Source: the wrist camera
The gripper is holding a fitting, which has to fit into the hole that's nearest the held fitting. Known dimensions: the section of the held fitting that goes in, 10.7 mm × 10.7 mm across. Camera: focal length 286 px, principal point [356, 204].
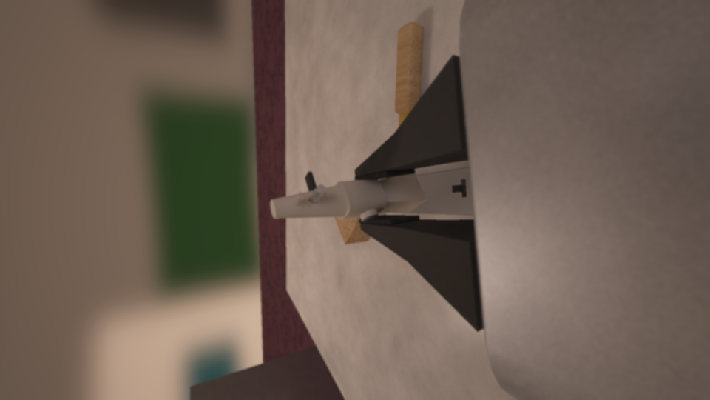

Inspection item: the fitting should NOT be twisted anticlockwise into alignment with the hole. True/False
True
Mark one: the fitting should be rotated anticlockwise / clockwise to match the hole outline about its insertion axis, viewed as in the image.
clockwise
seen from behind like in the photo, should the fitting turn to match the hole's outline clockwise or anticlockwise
clockwise
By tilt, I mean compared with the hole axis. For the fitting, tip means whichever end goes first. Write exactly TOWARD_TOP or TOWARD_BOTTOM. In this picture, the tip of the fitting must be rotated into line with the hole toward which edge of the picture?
TOWARD_BOTTOM
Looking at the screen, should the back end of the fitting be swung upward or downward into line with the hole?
upward
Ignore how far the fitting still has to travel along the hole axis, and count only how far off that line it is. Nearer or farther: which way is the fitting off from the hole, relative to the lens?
Farther
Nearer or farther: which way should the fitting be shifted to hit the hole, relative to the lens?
Nearer
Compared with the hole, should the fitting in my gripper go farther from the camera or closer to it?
It should go closer to the camera.
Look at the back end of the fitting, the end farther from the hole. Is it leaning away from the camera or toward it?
Toward it
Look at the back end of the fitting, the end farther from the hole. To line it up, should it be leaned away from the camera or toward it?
Away
